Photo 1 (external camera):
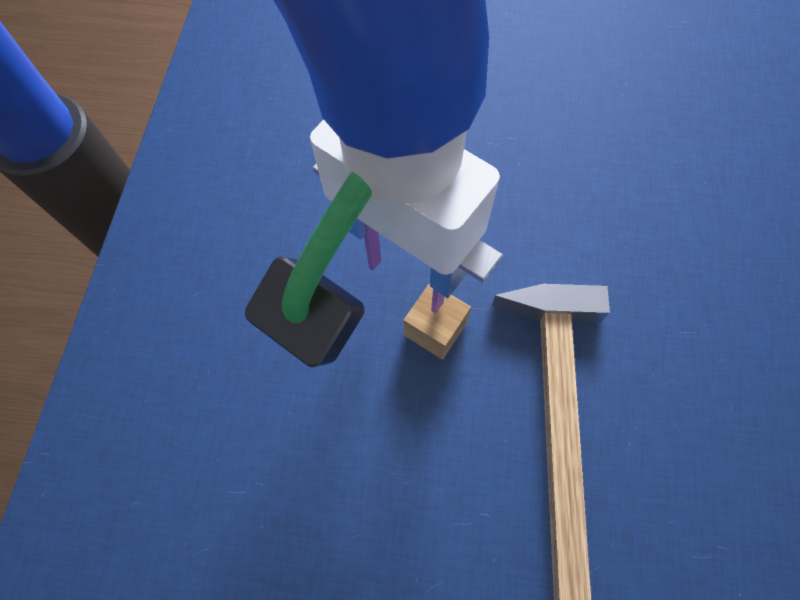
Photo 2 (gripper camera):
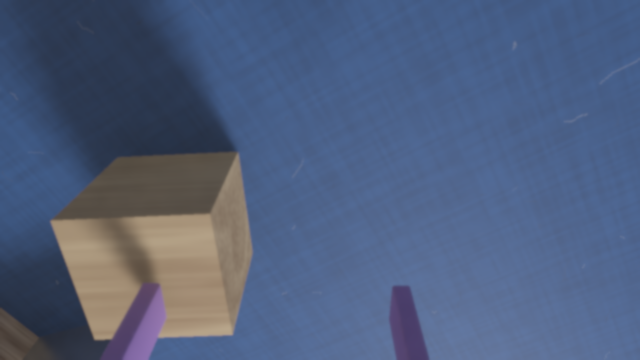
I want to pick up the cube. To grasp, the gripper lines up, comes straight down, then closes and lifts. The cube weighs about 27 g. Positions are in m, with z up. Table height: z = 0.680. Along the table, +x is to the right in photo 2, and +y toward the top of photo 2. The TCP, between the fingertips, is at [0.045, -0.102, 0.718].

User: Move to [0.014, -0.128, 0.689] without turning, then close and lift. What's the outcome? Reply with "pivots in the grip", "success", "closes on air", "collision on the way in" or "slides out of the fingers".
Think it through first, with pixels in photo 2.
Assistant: Open fingertips: [109, 299] and [273, 300]
Their height above the table: 0.009 m
Way in: clear.
Between the pads: nothing. They close 0.005 m to the side of it.
Answer: closes on air

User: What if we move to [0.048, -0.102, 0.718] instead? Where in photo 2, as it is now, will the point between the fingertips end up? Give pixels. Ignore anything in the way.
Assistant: [289, 300]

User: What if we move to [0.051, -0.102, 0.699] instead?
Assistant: [306, 253]

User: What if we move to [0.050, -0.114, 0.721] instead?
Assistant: [298, 347]

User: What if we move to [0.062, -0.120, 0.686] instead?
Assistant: [341, 275]

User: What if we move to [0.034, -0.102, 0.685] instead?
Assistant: [251, 225]

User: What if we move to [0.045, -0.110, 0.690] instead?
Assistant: [287, 257]
